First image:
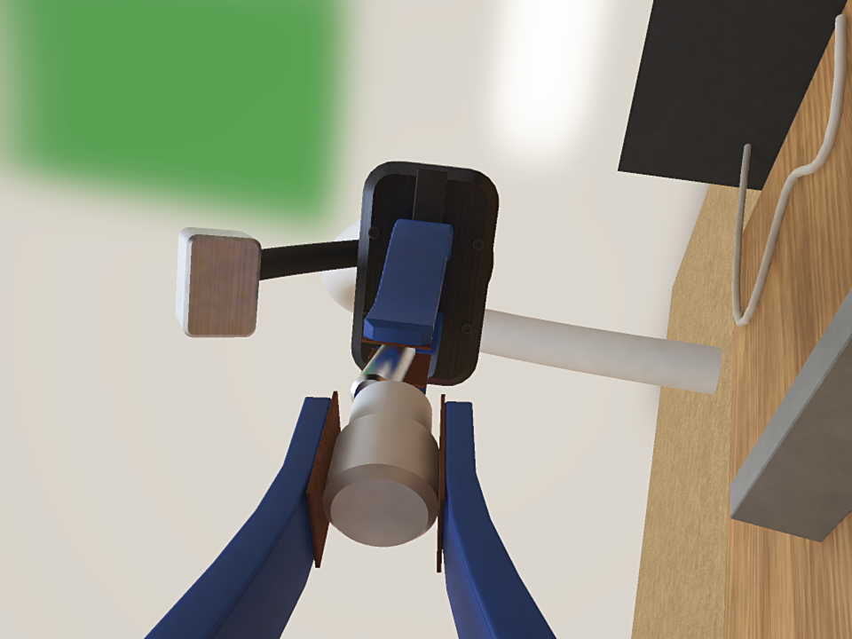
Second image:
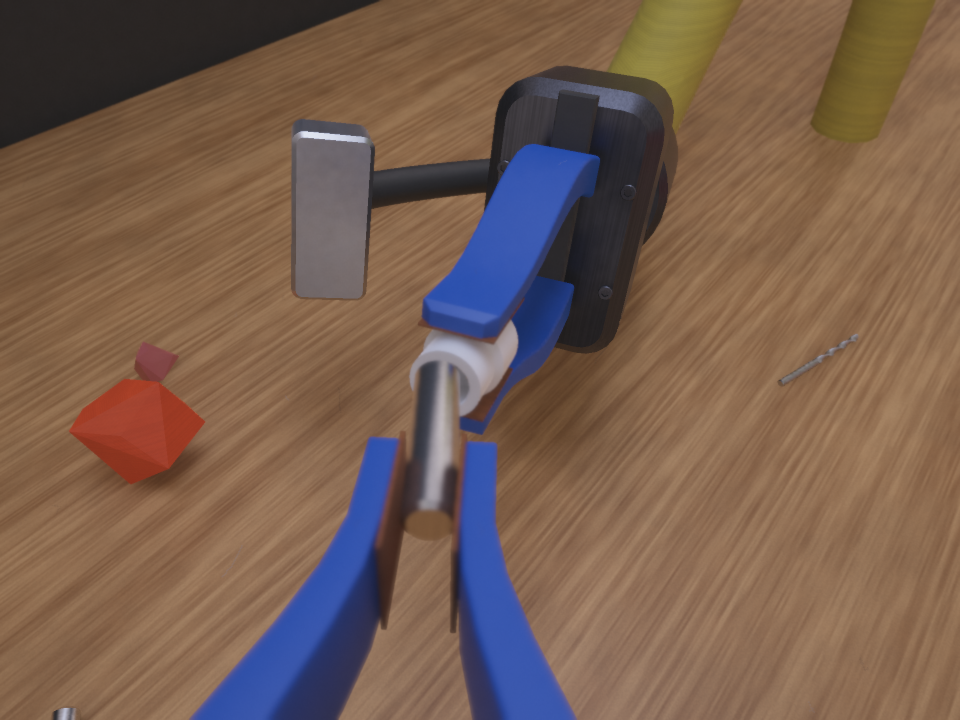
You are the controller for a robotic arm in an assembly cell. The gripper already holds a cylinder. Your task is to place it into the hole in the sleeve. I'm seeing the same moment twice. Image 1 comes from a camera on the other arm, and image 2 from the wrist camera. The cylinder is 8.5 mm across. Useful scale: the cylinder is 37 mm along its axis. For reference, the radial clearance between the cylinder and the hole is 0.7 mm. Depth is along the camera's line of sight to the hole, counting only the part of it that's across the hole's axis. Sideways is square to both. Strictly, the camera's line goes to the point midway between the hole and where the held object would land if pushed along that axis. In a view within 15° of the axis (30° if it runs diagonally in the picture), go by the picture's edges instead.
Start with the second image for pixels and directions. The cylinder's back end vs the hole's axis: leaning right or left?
right
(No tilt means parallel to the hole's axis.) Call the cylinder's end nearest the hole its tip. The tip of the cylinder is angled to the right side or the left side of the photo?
It is angled to the left side.
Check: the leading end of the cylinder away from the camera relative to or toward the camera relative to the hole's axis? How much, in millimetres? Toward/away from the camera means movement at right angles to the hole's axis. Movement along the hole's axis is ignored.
toward, 3.9 mm
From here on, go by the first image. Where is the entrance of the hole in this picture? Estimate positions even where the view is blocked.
[392, 412]
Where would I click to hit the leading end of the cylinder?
[371, 396]
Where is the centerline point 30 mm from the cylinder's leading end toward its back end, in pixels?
[394, 357]
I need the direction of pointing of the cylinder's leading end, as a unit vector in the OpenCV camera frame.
[-0.10, 0.20, -0.97]
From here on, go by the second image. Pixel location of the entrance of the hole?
[444, 384]
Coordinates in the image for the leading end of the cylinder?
[437, 376]
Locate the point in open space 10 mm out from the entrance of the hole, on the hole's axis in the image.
[425, 410]
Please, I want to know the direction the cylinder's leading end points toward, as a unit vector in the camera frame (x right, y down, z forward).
[-0.02, -0.58, 0.82]
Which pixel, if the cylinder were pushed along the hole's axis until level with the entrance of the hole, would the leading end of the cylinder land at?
[445, 365]
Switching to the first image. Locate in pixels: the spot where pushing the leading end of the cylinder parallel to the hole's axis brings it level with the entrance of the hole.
[368, 411]
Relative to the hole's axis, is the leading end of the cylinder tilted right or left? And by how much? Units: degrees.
left, 7°
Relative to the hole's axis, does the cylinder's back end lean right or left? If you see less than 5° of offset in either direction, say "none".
right
